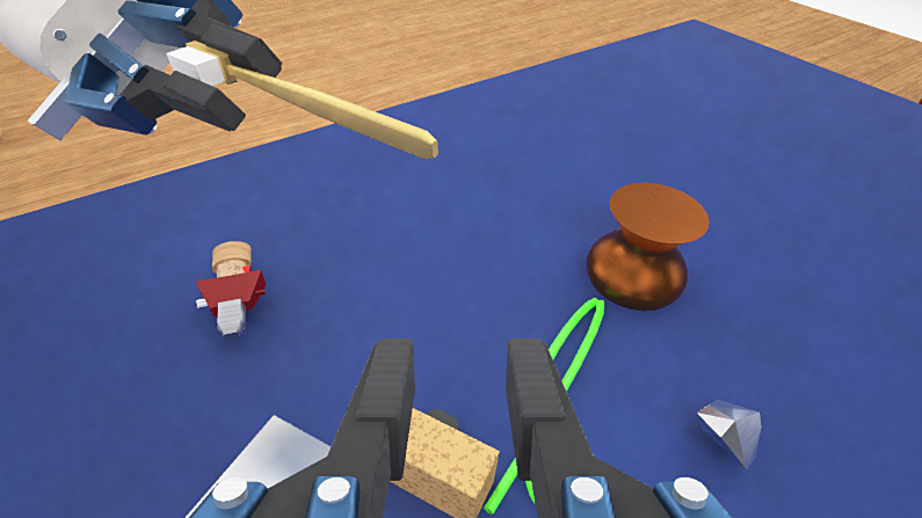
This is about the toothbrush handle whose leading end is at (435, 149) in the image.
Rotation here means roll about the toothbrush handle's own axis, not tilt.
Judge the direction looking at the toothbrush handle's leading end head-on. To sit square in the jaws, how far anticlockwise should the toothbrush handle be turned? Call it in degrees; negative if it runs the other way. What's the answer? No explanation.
29
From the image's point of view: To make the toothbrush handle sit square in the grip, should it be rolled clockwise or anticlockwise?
Anticlockwise
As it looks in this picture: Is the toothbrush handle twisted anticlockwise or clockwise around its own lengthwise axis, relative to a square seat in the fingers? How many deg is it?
29° clockwise
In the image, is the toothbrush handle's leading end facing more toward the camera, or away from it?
Toward
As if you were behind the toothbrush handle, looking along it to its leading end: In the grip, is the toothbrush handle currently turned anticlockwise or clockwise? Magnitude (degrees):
29° anticlockwise
